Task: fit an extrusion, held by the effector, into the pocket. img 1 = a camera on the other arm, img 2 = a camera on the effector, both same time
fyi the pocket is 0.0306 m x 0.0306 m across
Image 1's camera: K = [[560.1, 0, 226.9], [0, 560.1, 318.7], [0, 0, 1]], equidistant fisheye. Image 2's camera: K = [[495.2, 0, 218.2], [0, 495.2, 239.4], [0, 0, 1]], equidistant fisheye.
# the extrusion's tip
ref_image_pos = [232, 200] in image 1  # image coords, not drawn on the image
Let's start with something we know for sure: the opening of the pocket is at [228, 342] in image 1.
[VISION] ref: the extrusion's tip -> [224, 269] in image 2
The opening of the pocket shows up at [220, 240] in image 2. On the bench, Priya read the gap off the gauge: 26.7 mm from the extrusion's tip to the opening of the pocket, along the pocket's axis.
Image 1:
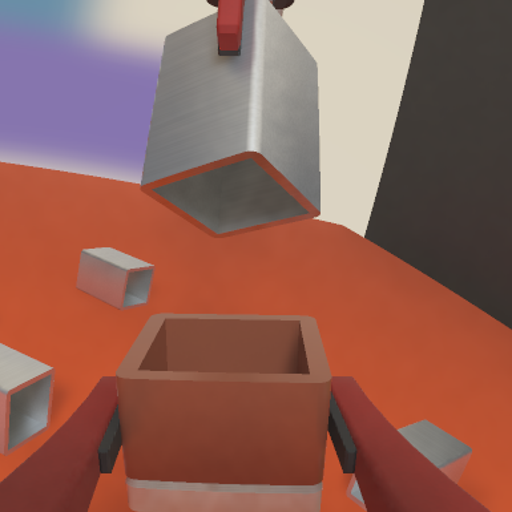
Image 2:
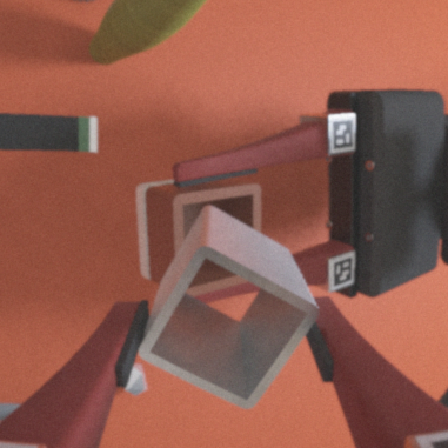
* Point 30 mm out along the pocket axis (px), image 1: [227, 192]
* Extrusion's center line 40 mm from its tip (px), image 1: [241, 66]
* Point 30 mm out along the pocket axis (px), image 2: [274, 261]
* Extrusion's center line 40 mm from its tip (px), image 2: [227, 323]
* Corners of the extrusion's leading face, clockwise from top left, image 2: [206, 202], [292, 251], [242, 330], [158, 286]
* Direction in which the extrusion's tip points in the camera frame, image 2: [0.00, -0.25, 0.97]
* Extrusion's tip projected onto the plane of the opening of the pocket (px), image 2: [180, 248]
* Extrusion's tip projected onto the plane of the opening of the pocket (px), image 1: [232, 317]
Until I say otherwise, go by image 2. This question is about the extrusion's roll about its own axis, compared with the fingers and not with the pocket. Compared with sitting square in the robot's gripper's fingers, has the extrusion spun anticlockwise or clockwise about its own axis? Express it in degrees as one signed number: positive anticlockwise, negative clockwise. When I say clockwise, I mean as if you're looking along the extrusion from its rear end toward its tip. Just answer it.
-31.5
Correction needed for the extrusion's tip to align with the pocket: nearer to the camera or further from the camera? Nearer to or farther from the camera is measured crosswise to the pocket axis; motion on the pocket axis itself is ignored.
Further
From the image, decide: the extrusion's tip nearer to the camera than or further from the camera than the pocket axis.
Nearer
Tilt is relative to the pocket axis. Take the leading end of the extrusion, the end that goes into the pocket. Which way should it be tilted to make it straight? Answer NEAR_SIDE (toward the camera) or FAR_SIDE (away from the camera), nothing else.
NEAR_SIDE
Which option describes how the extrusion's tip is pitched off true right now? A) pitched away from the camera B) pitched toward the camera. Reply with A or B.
A
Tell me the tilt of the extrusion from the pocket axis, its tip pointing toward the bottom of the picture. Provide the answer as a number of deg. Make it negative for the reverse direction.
-14.5
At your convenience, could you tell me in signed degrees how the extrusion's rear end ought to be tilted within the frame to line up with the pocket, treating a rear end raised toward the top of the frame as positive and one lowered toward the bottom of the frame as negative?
+14.5°
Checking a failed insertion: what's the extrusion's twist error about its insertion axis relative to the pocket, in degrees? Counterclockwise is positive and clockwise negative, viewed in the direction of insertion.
-31.5°
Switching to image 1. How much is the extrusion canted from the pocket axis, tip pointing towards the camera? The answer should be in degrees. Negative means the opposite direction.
34.6
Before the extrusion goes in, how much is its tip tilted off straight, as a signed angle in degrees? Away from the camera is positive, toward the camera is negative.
-34.6°
